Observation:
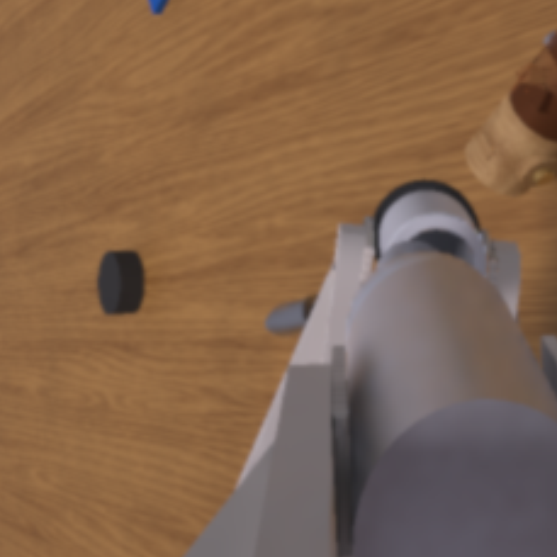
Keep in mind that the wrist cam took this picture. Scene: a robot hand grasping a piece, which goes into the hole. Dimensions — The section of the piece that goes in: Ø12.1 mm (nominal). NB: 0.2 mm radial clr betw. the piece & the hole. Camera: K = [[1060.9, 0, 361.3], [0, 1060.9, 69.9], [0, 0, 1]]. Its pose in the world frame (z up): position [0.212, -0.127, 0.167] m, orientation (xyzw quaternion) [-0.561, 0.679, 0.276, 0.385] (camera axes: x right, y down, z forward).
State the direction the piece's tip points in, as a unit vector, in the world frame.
[0.30, 0.80, -0.52]
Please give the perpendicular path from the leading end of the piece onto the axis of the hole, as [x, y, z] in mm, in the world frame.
[-0.1, -2.6, -4.1]
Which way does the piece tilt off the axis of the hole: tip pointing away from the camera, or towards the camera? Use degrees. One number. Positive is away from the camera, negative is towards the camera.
-1
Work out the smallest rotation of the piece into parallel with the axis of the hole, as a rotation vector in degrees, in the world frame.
[0, 0, 1]
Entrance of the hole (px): (436, 265)
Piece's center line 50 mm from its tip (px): (442, 391)
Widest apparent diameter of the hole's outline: 72 px
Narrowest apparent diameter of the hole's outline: 70 px
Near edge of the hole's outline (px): (425, 231)
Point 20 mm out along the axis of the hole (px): (450, 299)
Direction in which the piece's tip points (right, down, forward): [-0.03, -0.09, 1.00]
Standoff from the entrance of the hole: 5.3 mm
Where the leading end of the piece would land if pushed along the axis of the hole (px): (408, 266)
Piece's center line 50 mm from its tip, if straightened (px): (442, 387)
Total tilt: 1°
